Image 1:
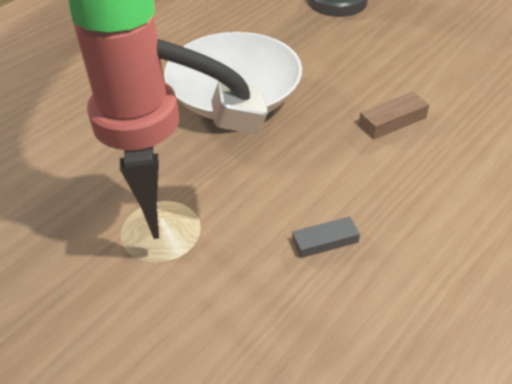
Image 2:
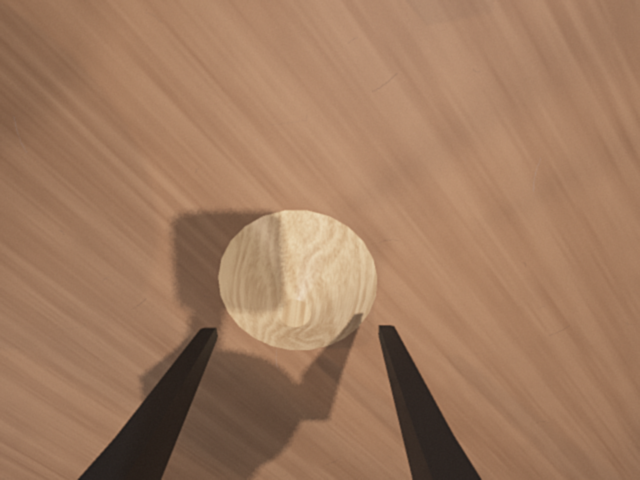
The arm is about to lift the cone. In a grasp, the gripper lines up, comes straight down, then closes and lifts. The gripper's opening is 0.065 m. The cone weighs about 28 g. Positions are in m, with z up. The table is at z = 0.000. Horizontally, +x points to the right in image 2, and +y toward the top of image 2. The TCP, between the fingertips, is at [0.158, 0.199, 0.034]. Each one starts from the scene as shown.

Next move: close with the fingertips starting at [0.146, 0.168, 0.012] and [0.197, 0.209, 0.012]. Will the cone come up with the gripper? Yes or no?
No

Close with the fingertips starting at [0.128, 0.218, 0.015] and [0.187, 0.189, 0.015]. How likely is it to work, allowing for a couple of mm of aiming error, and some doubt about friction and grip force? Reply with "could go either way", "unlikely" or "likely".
unlikely

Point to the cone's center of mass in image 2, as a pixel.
[297, 293]
